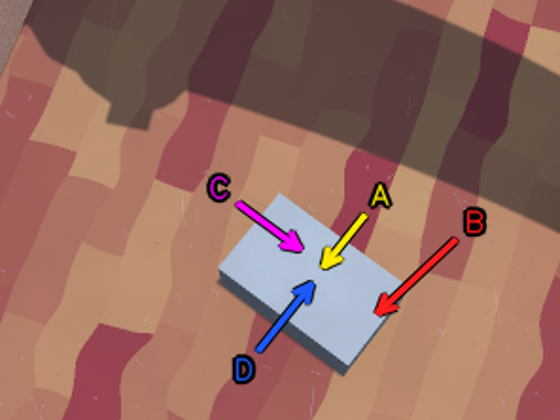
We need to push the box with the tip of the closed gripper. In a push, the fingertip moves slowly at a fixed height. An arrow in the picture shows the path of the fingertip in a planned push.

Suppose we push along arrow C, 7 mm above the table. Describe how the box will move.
It slides, and turns clockwise by about 10° (seen from above).
